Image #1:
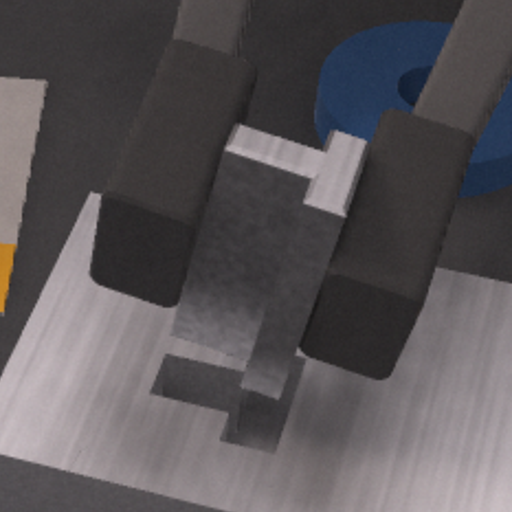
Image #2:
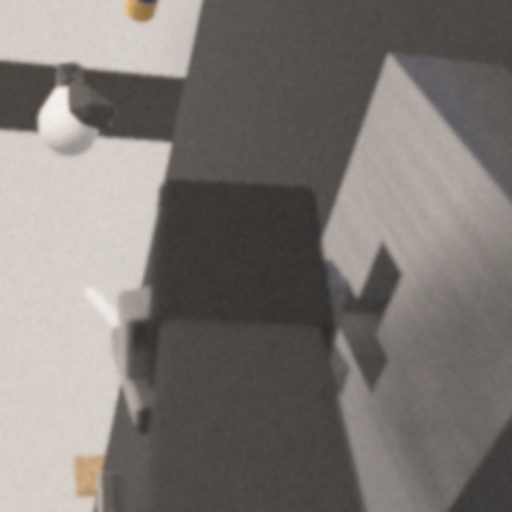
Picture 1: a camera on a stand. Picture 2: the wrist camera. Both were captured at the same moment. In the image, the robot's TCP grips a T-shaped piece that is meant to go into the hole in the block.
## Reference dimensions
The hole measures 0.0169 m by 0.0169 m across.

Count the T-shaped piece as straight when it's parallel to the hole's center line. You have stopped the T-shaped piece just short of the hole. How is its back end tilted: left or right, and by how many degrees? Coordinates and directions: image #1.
Right, 9°
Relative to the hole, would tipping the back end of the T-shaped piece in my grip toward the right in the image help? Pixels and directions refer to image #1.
No
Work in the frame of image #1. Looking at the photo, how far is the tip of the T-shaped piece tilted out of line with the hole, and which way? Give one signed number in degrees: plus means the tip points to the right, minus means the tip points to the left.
-9°
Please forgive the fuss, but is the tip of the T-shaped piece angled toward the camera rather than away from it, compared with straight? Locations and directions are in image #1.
Yes
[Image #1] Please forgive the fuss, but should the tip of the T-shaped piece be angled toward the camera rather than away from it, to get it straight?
No
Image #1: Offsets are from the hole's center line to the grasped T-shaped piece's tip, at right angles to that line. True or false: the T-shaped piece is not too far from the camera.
False
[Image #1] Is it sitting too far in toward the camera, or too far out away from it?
Too far out away from it
